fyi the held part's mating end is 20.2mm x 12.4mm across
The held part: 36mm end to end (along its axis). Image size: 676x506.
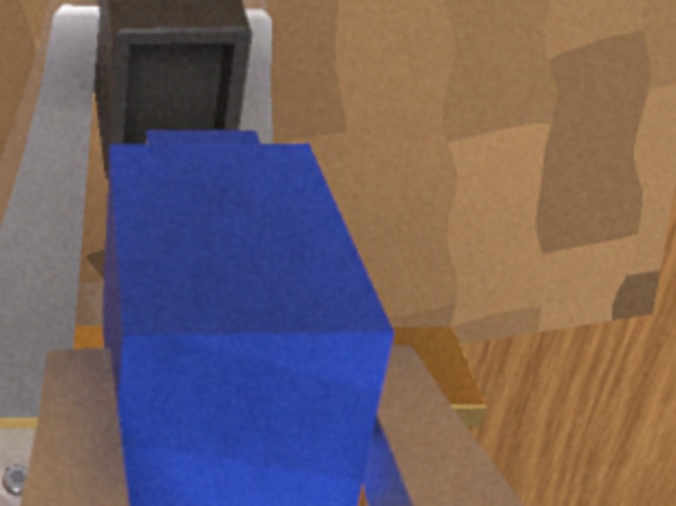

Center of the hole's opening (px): [176, 109]
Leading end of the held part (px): [194, 197]
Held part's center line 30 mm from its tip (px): [234, 391]
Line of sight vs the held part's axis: 39°
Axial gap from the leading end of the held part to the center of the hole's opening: 1.61 cm
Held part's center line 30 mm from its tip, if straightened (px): [238, 409]
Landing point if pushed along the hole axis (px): [176, 110]
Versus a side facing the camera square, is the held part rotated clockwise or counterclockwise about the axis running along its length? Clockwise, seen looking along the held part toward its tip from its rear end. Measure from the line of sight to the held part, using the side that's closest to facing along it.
Clockwise
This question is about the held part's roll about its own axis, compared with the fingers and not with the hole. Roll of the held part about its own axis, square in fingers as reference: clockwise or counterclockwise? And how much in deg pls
0°
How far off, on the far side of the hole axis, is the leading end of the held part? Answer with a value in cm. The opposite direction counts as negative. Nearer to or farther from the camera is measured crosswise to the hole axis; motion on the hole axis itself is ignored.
0.01
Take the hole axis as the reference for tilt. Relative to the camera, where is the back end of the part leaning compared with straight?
Toward the camera
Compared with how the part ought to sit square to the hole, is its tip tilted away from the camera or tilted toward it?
Away from the camera
